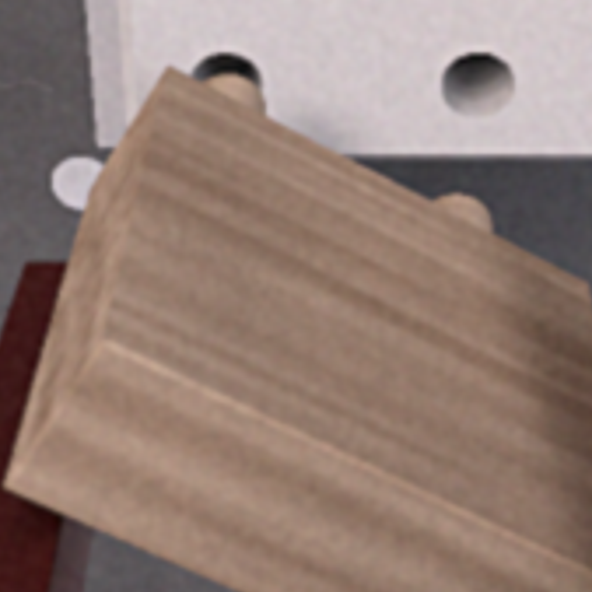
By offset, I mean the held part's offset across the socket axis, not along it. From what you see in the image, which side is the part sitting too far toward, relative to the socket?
The left

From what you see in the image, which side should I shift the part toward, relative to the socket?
The right

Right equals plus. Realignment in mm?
0.9 mm

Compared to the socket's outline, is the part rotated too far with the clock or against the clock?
with

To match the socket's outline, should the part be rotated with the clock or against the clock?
against

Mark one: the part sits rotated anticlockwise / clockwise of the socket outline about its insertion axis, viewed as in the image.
clockwise

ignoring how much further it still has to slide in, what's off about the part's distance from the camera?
it's too far

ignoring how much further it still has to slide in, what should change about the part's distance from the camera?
make it closer

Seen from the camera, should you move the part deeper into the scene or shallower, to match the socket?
Shallower

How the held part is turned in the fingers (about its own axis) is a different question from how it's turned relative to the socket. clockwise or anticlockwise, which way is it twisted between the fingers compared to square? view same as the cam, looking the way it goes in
clockwise

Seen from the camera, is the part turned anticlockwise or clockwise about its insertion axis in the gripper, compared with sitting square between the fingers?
Clockwise
